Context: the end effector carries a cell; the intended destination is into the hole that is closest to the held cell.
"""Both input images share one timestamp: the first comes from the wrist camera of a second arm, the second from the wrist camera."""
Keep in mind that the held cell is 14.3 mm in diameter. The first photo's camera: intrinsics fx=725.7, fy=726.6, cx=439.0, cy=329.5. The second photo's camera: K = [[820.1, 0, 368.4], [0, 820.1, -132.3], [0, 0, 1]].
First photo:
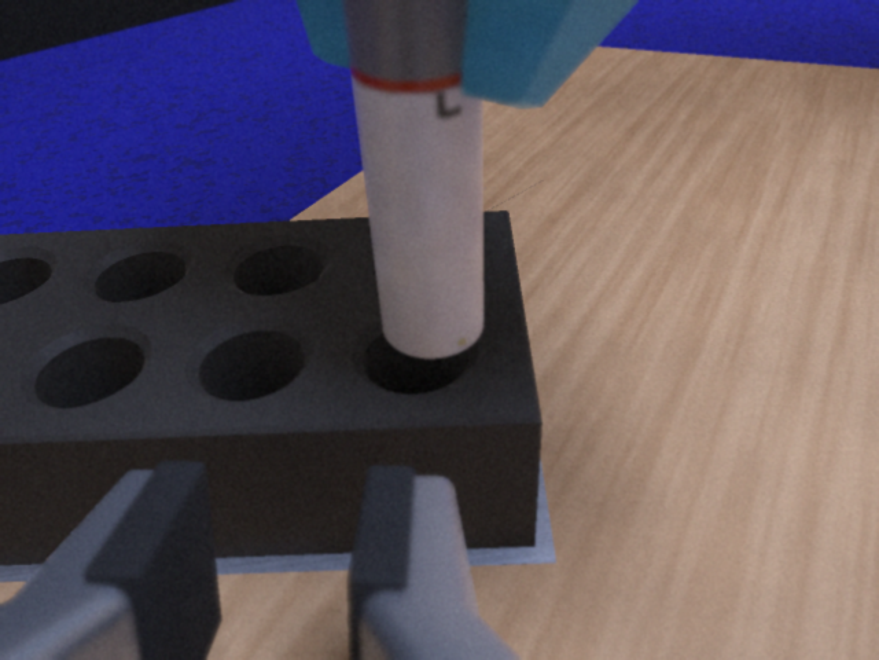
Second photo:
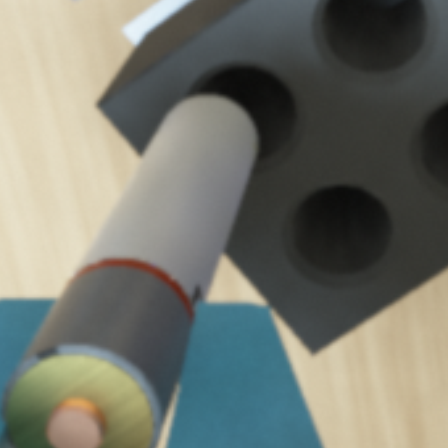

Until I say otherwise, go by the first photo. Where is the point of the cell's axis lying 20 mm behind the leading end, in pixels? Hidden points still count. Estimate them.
(425, 205)
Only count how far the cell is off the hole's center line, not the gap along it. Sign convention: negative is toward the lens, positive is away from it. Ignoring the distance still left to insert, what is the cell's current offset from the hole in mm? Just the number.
-3
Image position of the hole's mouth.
(414, 349)
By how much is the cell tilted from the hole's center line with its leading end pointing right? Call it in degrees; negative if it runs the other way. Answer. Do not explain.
0
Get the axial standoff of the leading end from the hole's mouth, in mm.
7
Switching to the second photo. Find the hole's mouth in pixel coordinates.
(243, 118)
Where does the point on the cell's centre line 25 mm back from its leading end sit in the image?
(161, 244)
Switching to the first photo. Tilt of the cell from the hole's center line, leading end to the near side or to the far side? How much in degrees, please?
3° to the far side
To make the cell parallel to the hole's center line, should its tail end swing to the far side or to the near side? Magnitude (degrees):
3° to the far side
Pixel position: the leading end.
(433, 325)
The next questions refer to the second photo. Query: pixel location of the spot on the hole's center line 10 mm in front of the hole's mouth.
(233, 153)
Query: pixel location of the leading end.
(209, 140)
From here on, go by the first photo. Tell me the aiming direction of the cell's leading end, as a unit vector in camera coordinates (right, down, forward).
[0.04, 0.74, 0.67]
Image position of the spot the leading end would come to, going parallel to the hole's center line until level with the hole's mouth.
(435, 360)
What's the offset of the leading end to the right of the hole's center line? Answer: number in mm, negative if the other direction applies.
+3
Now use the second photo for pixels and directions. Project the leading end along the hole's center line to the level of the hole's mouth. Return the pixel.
(217, 117)
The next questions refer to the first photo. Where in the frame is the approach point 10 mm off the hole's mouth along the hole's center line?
(409, 297)
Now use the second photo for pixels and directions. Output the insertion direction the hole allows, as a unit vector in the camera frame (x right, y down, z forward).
[0.00, -0.19, 0.98]
